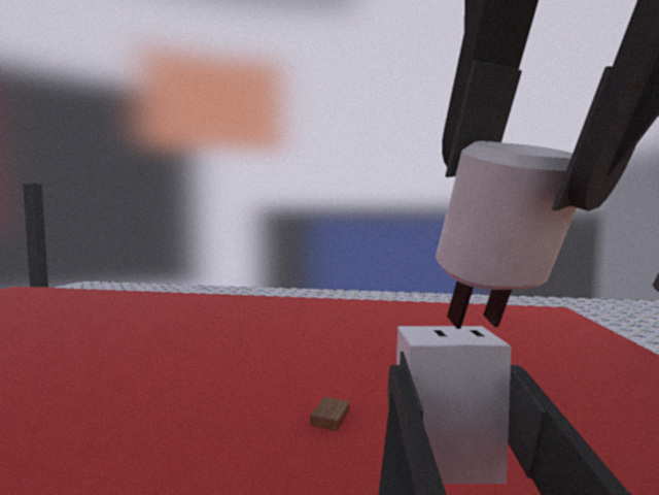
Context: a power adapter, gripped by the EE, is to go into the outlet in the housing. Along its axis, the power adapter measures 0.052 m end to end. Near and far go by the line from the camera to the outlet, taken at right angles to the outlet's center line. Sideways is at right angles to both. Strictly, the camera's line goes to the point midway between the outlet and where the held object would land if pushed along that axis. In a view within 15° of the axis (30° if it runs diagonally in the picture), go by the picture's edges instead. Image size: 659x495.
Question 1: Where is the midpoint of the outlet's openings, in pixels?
[458, 333]

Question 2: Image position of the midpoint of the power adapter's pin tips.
[471, 322]

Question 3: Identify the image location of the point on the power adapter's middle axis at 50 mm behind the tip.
[524, 159]

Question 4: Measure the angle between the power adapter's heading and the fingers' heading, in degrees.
0°

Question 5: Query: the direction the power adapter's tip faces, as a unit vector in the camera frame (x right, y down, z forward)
[-0.10, 0.90, 0.42]

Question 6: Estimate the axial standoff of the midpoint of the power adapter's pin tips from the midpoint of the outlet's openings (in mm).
7.3 mm

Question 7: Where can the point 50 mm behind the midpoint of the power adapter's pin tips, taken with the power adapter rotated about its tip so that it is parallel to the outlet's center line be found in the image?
[476, 157]

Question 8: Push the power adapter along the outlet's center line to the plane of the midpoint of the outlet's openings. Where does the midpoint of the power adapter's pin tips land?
[471, 346]

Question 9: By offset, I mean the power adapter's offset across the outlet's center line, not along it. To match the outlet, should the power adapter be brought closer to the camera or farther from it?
Farther

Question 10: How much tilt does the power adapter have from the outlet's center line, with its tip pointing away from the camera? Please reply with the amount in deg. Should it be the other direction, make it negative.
18

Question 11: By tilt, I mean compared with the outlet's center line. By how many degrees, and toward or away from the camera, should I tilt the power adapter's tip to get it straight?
18 degrees, toward the camera.

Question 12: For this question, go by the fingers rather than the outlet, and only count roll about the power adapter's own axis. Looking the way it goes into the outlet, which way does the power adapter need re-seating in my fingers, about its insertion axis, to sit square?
Counterclockwise

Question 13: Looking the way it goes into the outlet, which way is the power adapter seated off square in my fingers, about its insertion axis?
Clockwise

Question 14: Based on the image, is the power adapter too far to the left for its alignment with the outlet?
No

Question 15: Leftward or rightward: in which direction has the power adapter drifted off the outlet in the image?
Rightward

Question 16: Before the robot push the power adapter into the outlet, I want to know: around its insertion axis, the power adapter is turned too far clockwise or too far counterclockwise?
Too far counterclockwise

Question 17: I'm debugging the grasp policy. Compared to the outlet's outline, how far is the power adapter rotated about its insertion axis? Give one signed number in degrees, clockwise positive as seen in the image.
-12°

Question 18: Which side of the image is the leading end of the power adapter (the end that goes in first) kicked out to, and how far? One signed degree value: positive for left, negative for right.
13°
